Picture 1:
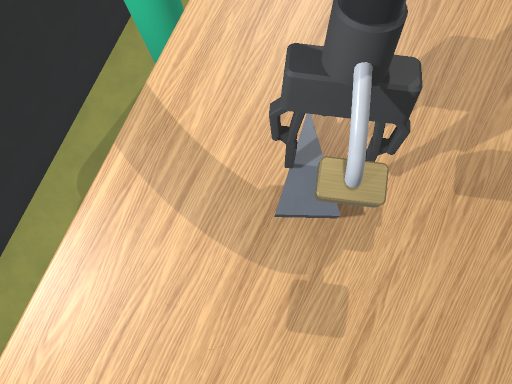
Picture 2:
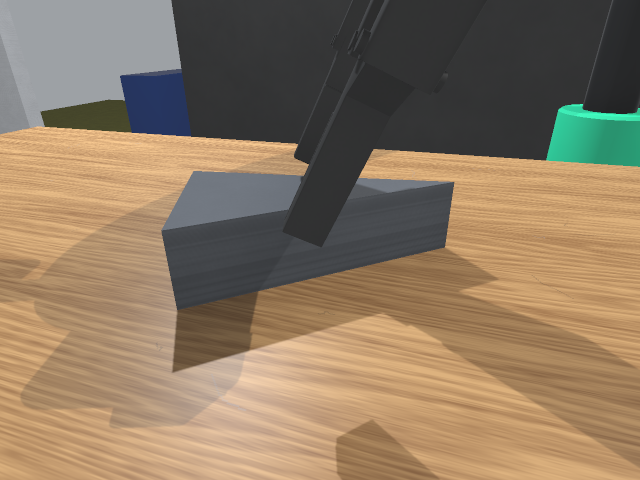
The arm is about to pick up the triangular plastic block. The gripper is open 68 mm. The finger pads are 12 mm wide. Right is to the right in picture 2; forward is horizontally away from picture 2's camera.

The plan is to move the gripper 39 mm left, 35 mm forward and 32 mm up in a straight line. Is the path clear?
Yes
